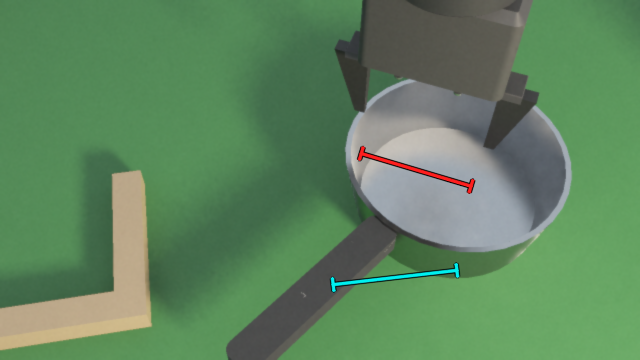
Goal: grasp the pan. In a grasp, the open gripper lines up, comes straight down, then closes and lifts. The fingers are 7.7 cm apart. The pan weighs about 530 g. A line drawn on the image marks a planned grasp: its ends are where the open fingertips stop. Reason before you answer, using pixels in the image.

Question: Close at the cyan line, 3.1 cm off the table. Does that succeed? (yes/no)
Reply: Open fingertips: [333, 284] and [456, 270]
Way in: a finger hits the pan at [470, 251].
Answer: no
